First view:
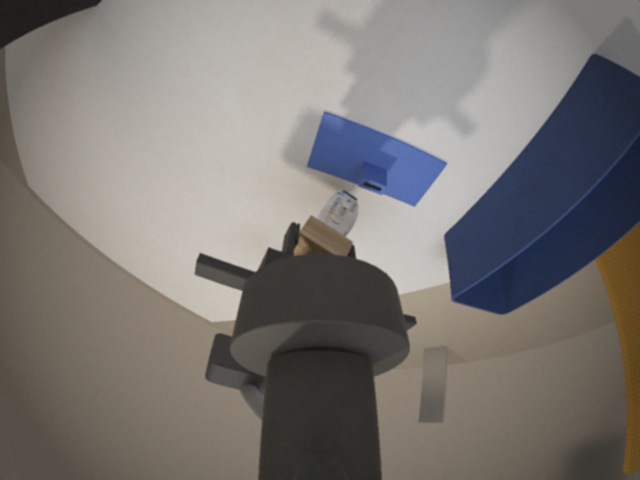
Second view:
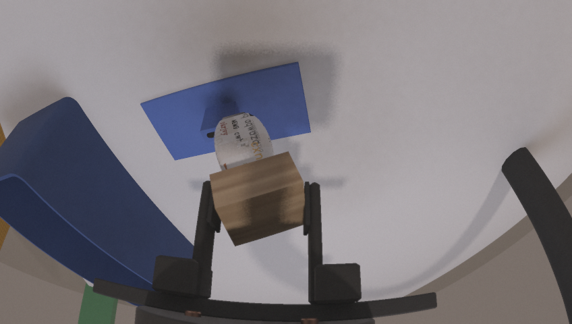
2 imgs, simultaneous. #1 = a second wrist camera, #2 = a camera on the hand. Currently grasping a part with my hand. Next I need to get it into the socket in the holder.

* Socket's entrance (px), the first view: (372, 186)
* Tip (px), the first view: (350, 195)
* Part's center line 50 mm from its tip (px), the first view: (324, 238)
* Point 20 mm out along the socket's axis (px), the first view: (371, 204)
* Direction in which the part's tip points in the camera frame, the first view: [0.40, -0.67, 0.62]
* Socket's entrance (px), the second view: (218, 133)
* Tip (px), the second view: (233, 116)
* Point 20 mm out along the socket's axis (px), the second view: (215, 157)
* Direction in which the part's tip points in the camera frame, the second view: [-0.31, -0.65, 0.70]
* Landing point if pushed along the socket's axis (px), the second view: (234, 111)
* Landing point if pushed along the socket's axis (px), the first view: (350, 191)

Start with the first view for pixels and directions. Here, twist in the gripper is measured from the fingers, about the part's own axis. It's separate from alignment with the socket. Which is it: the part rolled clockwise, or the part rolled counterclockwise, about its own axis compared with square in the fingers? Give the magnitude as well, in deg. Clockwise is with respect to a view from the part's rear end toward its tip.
Counterclockwise, 6°

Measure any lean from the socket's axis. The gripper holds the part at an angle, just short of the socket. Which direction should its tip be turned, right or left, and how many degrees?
Left, 13 degrees

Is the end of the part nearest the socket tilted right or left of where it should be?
right

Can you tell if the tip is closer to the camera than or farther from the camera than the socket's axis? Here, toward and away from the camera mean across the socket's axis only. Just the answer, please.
Farther

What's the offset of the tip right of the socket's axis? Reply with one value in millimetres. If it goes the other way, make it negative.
-16.4

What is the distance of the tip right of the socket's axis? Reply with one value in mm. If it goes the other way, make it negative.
-16.4

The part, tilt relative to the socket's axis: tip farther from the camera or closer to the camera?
Farther

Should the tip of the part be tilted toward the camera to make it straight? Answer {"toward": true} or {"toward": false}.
{"toward": true}
